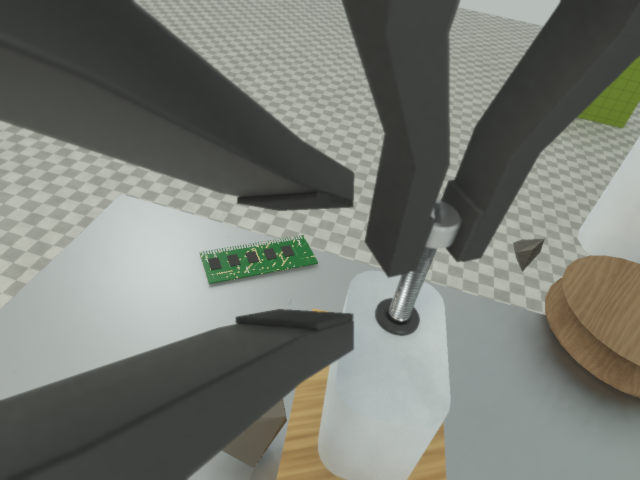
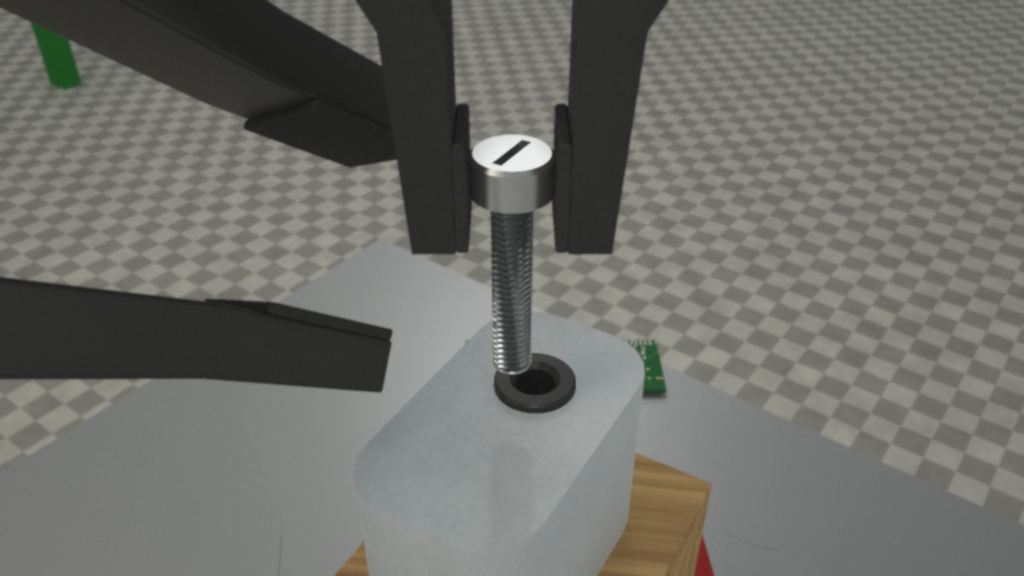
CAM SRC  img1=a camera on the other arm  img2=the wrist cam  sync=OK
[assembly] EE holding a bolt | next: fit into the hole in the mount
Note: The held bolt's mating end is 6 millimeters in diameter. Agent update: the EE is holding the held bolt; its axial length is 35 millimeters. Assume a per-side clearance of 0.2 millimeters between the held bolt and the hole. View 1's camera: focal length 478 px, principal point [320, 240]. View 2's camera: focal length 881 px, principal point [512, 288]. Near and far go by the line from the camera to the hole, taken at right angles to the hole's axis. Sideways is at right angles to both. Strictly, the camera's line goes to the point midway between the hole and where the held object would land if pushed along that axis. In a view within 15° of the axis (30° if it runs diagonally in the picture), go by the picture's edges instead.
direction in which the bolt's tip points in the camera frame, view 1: [-0.13, 0.74, 0.66]
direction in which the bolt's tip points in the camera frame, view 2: [0.00, 0.81, 0.58]
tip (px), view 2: [511, 362]
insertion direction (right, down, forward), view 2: [0.00, 0.81, 0.58]
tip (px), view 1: [399, 312]
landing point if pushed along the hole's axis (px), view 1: [393, 327]
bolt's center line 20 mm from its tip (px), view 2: [511, 252]
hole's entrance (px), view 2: [534, 377]
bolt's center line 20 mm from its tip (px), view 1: [418, 261]
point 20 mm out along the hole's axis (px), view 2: [537, 275]
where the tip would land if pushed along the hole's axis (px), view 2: [511, 394]
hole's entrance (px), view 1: [398, 314]
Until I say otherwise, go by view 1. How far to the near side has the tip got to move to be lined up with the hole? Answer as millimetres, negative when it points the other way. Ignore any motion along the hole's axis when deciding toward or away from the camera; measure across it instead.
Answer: -5.4
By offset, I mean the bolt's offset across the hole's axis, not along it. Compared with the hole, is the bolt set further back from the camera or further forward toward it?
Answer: Further forward
